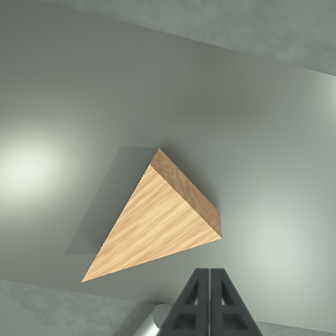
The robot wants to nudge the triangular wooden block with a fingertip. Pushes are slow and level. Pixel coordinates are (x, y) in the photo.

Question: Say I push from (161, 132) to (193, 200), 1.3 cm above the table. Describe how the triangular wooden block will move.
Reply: It slides, and turns clockwise by about 25° (seen from above).
